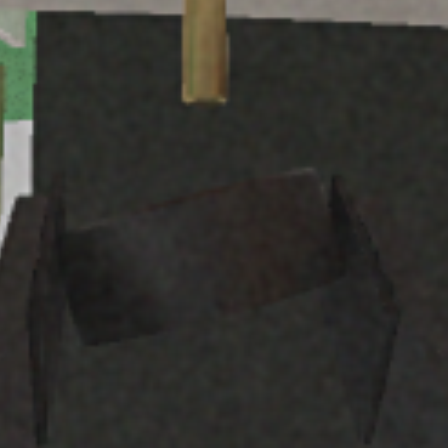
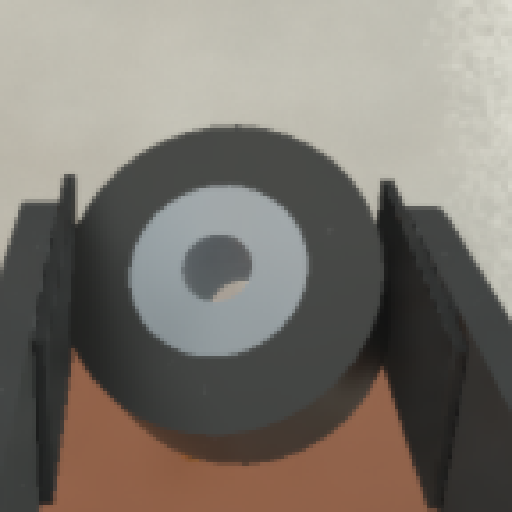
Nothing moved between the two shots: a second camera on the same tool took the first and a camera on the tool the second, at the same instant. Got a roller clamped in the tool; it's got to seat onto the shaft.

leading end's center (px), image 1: x=185, y=205
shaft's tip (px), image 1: x=205, y=103
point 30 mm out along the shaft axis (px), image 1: x=204, y=304
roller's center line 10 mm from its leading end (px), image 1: x=202, y=270
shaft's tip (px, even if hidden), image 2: x=211, y=338
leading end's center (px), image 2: x=240, y=311
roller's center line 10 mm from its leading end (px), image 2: x=226, y=284
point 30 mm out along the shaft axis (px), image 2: x=225, y=257
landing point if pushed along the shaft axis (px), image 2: x=232, y=349
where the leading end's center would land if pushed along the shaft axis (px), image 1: x=185, y=101
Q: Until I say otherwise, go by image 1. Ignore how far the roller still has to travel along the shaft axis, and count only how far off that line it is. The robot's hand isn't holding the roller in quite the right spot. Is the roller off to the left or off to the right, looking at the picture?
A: It's off to the left.
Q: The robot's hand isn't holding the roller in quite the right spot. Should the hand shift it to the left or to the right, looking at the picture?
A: It should shift it to the right.
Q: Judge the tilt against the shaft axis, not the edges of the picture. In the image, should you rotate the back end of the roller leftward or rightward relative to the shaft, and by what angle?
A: Leftward, 15°
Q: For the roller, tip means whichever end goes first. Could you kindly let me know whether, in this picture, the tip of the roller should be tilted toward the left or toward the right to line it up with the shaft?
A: The tip should be tilted toward the right.
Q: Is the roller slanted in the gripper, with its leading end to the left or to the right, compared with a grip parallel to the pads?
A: left
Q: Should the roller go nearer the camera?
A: No
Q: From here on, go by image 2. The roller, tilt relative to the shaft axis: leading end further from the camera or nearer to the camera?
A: further
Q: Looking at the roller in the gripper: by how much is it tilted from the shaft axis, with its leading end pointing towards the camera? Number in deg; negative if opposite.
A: -4
